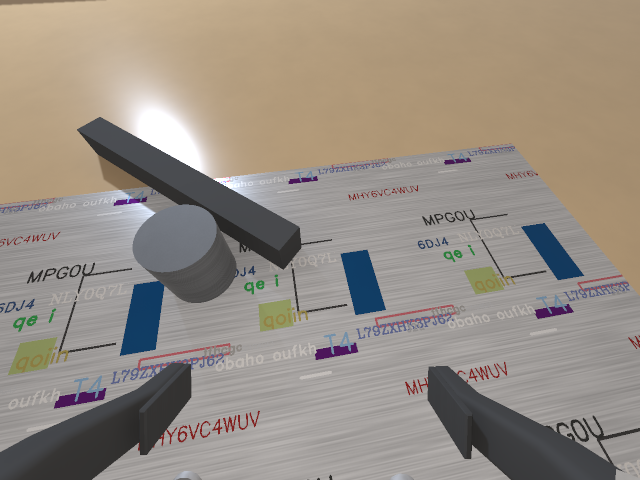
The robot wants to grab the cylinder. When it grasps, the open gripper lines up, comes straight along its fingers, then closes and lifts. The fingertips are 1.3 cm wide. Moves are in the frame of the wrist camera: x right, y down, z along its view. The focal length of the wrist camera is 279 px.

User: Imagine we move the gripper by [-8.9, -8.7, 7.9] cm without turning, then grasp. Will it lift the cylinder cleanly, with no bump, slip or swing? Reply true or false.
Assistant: false

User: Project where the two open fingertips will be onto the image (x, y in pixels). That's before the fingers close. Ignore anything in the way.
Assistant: [113, 188] and [247, 189]

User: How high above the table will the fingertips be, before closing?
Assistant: 6.1 cm
